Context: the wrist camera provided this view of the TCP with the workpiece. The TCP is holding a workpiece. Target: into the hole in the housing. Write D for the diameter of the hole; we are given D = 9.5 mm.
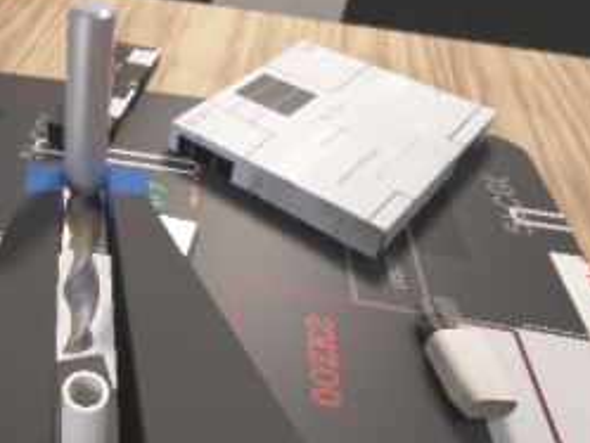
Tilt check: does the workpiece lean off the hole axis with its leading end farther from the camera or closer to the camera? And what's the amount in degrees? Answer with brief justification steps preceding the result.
If it were straight, the workpiece would be seen about 37° from end-on
It's seen about 43° from end-on
Its rear end leans 43 - 37 = 6° farther from the camera, so its leading end points closer to the camera
Answer: Closer, 6°
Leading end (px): (78, 346)
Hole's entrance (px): (85, 391)
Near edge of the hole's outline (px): (84, 407)
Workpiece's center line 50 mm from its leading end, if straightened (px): (85, 196)
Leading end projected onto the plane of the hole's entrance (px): (77, 384)
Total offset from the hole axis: 3.0 mm
